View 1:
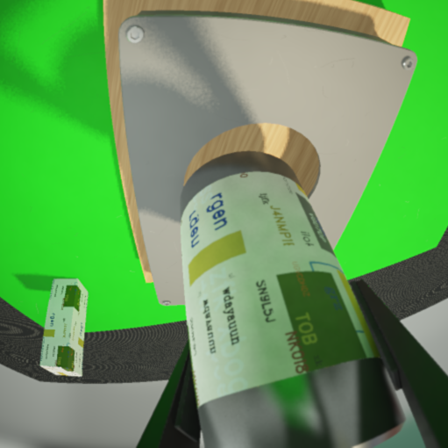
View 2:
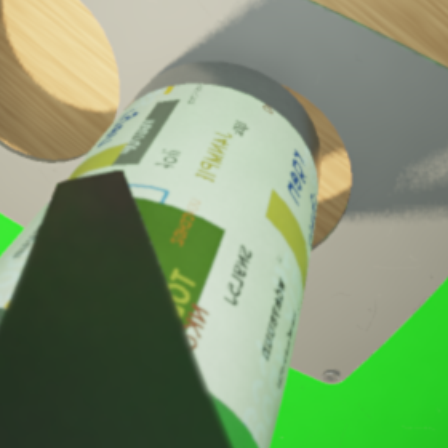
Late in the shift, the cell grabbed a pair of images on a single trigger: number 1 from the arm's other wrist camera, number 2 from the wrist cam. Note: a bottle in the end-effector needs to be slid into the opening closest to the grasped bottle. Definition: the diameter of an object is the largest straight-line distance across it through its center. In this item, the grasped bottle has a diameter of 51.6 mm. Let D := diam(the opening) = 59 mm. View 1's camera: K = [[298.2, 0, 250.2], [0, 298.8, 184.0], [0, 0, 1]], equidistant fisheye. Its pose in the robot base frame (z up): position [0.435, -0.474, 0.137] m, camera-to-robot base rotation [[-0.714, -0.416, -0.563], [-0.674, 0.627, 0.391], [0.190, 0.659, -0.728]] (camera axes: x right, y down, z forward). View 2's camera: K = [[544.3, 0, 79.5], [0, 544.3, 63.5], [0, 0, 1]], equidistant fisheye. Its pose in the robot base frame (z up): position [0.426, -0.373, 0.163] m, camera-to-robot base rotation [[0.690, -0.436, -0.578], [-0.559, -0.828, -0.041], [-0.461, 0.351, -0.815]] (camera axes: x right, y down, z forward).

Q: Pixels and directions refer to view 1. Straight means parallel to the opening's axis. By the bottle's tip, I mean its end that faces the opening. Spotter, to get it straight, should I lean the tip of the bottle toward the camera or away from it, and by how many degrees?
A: Toward the camera, 2°
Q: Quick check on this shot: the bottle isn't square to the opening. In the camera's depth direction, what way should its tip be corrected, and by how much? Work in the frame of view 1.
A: Toward the camera, 2°
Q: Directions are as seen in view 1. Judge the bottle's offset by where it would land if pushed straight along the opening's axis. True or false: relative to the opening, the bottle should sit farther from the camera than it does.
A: False
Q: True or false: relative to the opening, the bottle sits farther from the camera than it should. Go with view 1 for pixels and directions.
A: True
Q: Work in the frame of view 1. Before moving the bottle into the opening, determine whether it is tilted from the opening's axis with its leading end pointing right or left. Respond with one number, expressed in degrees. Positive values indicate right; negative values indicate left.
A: -1
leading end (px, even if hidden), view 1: (240, 199)
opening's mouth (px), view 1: (254, 184)
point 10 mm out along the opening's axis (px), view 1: (259, 201)
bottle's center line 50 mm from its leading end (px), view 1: (267, 303)
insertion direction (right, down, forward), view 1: [-0.19, -0.66, 0.73]
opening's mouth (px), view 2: (237, 180)
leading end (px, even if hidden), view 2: (219, 153)
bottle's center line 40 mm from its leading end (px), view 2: (173, 258)
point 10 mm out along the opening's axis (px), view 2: (228, 201)
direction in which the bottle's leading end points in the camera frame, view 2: [0.43, -0.37, 0.82]
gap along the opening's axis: 1 mm
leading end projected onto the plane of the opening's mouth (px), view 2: (220, 151)
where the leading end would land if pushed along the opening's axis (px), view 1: (239, 197)
